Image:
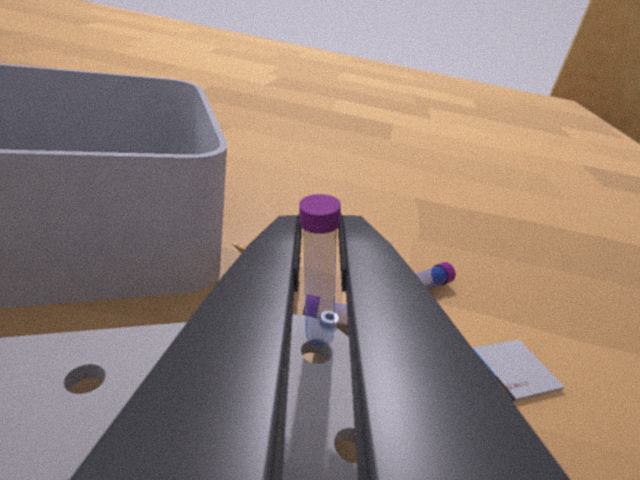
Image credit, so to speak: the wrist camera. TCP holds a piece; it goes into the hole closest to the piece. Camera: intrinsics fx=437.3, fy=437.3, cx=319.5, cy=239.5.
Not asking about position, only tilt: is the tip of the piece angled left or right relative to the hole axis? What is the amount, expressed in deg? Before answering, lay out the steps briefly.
Tip at (319, 337)
30 mm back along its center line: (319, 256)
If it were straight, that would be at (338, 253)
The difference has a component of 17.5 px left
At about 3.83 px/mm, that's 17.5 / 3.83 = 4.6 mm
Its top leans asin(4.6 / 30) = 9° that way, so its tip points right
So: Right, 9 degrees
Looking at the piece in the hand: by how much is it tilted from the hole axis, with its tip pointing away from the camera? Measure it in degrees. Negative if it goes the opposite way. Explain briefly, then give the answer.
If it were straight, the piece would be seen about 47° from end-on
It's seen about 43° from end-on
Its top leans 47 - 43 = 4° towards the camera, so its tip points away from the camera
So: +4
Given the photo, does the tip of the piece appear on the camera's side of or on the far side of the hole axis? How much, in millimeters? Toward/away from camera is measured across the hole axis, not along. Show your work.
Tip at (319, 337), hole at (316, 351)
Gap along the axis ≈ 2.2 mm
Pushed straight in, it lands at (318, 342)
Its miss has a component of 9.5 px away from the camera
Scale that way ≈ 2.42 px/mm
Offset = 9.5 / 2.42 = 3.9 mm
So: Far side, 3.9 mm
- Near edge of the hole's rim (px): (313, 363)
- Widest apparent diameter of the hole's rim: 31 px
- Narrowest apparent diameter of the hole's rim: 23 px
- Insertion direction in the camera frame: [-0.16, 0.84, 0.51]
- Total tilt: 10 degrees
